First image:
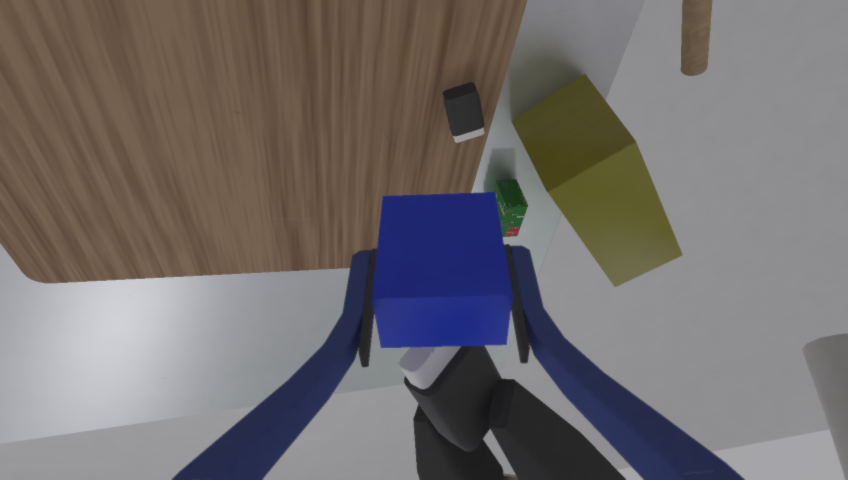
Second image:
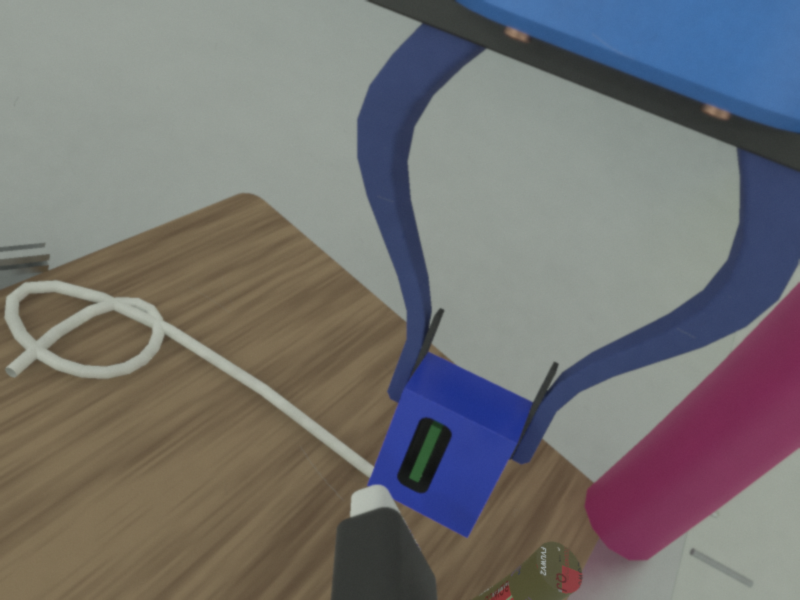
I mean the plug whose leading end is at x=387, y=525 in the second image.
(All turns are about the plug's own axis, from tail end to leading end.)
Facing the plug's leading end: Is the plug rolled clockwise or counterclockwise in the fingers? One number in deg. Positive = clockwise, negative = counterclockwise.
23.3
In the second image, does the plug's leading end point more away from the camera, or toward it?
Away
